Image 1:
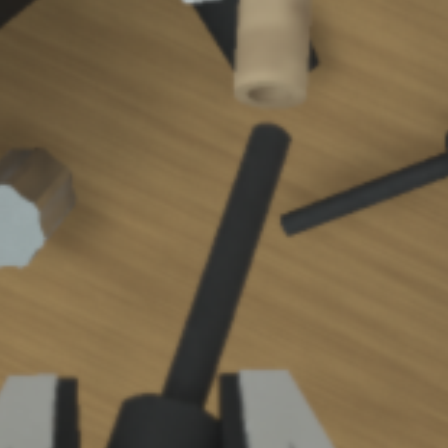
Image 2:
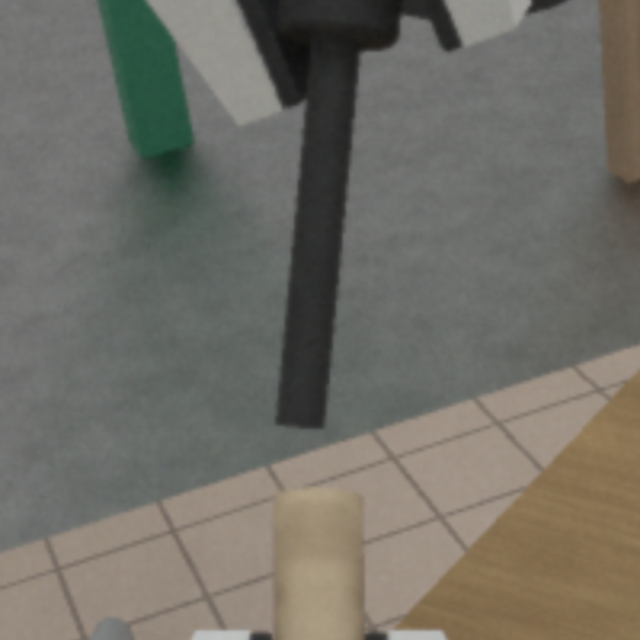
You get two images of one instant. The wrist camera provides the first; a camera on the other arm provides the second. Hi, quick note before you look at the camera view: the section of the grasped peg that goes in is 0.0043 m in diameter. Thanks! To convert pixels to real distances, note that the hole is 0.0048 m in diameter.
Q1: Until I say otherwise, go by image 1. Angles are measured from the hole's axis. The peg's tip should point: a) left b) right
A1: a
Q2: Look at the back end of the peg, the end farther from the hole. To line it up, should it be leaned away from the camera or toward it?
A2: Away
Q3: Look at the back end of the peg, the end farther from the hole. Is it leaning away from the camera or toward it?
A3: Toward it
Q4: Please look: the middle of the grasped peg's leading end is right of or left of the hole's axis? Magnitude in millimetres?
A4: 0.4 mm right
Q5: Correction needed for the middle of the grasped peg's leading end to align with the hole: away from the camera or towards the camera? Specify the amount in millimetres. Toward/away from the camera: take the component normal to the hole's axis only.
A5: 3.1 mm away
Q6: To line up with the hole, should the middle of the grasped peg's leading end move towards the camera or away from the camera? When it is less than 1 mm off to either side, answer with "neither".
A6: Away
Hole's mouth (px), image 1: (269, 95)
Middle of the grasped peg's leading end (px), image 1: (271, 135)
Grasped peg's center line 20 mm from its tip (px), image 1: (217, 296)
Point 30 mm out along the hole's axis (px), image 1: (254, 369)
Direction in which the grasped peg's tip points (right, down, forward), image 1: [0.31, -0.81, 0.49]
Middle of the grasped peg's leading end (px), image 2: (299, 426)
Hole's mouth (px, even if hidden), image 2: (318, 498)
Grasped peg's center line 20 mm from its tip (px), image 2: (321, 197)
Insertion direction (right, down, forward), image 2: [0.00, 0.96, -0.28]
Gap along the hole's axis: 5.8 mm
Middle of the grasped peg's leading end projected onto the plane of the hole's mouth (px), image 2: (299, 491)
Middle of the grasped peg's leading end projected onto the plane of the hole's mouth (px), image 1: (274, 84)
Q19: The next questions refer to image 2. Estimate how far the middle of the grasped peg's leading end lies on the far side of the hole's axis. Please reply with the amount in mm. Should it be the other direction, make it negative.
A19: -2.7
